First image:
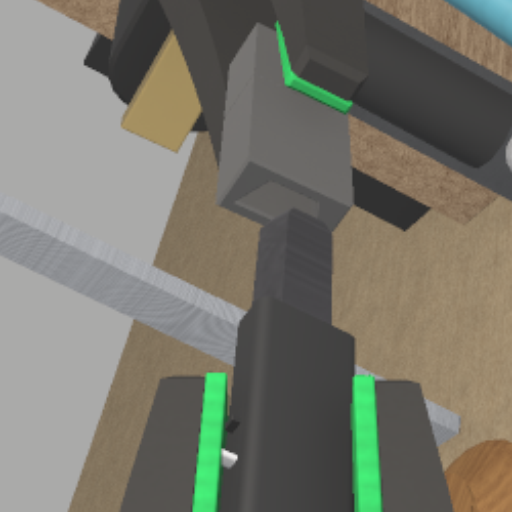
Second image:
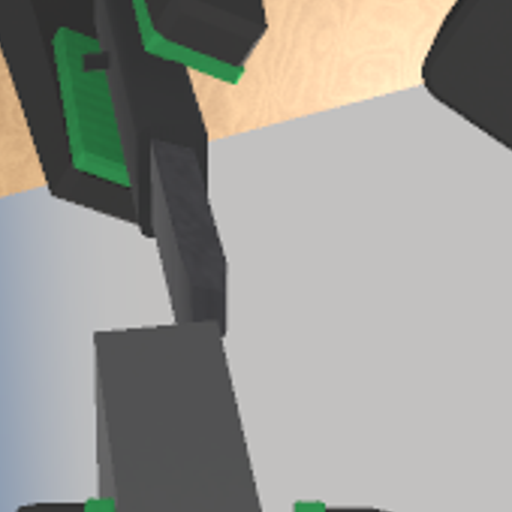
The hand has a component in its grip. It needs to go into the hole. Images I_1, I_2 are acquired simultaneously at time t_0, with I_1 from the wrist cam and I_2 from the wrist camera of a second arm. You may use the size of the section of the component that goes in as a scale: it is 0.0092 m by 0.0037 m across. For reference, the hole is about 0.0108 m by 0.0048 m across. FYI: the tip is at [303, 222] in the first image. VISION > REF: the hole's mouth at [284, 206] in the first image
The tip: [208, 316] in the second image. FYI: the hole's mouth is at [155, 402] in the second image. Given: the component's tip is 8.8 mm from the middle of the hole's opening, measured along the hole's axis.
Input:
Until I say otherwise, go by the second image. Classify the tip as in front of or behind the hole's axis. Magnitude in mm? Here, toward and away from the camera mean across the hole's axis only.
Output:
Behind, 1 mm
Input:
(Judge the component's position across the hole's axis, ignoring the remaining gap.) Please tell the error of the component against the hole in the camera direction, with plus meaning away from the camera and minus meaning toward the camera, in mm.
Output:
+1 mm
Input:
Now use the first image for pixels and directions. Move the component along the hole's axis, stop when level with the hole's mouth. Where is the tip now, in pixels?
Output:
[303, 175]
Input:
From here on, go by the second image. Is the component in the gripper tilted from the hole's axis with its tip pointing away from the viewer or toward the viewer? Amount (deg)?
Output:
Toward, 2°
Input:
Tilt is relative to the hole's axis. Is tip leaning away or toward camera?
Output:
toward
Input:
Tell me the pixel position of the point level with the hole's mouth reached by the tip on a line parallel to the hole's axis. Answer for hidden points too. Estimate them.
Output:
[227, 398]
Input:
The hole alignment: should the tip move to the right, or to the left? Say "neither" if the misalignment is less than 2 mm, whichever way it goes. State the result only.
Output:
Left
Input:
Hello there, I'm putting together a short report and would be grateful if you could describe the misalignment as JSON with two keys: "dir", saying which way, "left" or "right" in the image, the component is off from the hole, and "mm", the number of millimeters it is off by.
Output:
{"dir": "right", "mm": 5}
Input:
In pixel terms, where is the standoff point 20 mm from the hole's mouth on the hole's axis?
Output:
[124, 226]
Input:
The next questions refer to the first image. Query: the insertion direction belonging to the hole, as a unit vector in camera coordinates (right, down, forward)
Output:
[0.00, -0.47, 0.88]
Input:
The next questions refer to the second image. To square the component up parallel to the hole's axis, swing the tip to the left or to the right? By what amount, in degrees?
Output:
Left, 1°
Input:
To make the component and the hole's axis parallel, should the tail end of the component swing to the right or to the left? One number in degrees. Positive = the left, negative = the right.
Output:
-1
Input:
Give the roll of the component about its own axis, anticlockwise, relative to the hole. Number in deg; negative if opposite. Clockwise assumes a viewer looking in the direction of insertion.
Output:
-1
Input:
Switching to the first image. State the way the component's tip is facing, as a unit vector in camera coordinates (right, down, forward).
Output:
[0.03, -0.47, 0.88]
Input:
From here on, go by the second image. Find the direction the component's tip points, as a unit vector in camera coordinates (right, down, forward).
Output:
[0.17, 0.43, -0.89]
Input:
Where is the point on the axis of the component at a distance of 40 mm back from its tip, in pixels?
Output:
[137, 48]
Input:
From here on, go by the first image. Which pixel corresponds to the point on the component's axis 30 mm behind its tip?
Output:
[291, 428]
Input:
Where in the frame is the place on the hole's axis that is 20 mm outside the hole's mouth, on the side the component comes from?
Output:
[282, 321]
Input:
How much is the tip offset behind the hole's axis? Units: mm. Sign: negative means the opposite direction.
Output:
-5
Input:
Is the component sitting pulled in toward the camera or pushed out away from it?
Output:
Pulled in toward the camera, 5 mm.
